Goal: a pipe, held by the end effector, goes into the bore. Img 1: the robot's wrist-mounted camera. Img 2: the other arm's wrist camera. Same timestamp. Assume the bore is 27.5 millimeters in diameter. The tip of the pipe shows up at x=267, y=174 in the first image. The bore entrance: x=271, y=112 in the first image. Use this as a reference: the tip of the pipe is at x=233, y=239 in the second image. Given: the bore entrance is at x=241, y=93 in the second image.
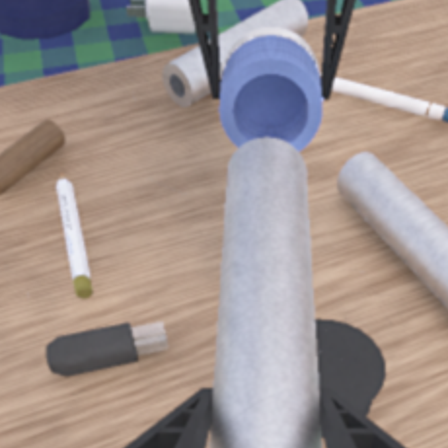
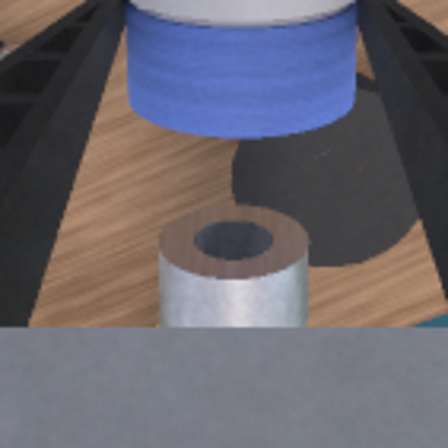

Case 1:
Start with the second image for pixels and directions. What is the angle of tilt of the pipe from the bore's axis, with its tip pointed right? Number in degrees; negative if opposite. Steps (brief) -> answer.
Tip at x=233, y=239
10 mm back along its center line: x=233, y=289
If it were straight, that would be at x=233, y=289
The difference has a component of 0.0 px left
At about 5.5 px/mm, that's 0.0 / 5.5 = 0.0 mm
Its back end leans asin(0.0 / 10) = 0° that way
Final answer: 0
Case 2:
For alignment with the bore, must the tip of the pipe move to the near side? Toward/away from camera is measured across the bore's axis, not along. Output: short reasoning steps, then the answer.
The second image: tip at x=233, y=239, bore at x=241, y=93
The first image: tip at x=267, y=174, bore at x=271, y=112
Let g be the gap along the axis, d the offset away from the second image's camera, and s the offset to the right in the second image
s ≈ -1.4 mm
In the second image it looks 26.0 mm out along the axis: 0.94 g - 0.35 d = 26.0
In the first image it looks 18.8 mm out along the axis: 0.49 g + 0.87 d + 0.01 s = 18.8
Solving: g = 29.5 mm, d = 5.0 mm
Final answer: yes
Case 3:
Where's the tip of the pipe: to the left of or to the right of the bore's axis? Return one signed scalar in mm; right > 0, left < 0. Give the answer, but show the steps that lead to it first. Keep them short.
Tip at x=233, y=239, bore at x=241, y=93
Gap along the axis ≈ 29.5 mm
Pushed straight in, it lands at x=233, y=84
Its miss has a component of 8.1 px left
Scale that way ≈ 5.95 px/mm
Offset = 8.1 / 5.95 = 1.4 mm
Final answer: -1.4
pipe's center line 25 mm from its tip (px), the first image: x=266, y=222
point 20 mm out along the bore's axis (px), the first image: x=271, y=145
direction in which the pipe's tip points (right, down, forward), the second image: [0.00, -0.96, -0.27]
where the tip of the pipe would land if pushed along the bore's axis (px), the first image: x=267, y=125
